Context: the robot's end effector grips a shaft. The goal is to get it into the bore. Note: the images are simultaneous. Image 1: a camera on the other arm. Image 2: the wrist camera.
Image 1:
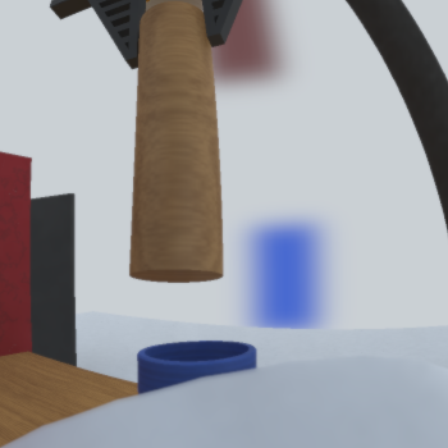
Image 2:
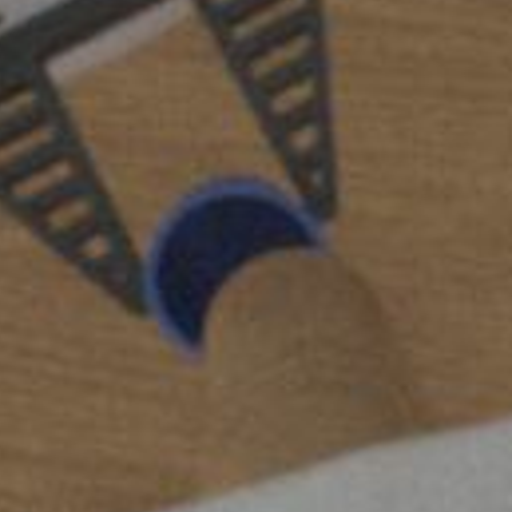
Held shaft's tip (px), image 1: (176, 276)
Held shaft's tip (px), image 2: (296, 335)
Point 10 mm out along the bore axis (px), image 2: (239, 283)
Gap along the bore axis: 17.4 mm
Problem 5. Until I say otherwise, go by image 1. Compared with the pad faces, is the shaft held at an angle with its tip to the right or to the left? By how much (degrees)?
Left, 2°
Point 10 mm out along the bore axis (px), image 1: (196, 307)
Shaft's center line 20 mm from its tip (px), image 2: (308, 386)
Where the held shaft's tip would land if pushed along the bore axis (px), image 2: (289, 316)
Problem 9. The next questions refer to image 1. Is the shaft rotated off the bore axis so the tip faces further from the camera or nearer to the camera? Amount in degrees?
Nearer, 8°
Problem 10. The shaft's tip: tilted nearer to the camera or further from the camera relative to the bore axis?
Nearer
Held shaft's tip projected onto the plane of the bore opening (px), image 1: (177, 344)
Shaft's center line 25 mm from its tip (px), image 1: (177, 184)
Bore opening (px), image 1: (196, 350)
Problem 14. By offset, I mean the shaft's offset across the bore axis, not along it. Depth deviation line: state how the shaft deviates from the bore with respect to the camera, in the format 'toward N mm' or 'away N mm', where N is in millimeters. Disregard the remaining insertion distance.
away 8.6 mm
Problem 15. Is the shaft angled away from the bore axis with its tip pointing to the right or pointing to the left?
Left
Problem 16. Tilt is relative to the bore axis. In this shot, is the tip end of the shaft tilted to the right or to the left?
It's tilted to the left.
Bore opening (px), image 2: (238, 275)
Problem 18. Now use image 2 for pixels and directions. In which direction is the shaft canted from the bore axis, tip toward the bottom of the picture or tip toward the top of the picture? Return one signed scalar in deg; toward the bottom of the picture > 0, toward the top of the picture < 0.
-9
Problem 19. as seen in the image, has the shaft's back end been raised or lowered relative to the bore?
it's been lowered.
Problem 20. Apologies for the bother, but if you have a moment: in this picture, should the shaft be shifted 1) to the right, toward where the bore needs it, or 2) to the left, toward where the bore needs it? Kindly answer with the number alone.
2
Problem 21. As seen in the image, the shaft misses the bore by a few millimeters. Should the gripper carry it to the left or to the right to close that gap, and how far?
To the left, 7.4 mm
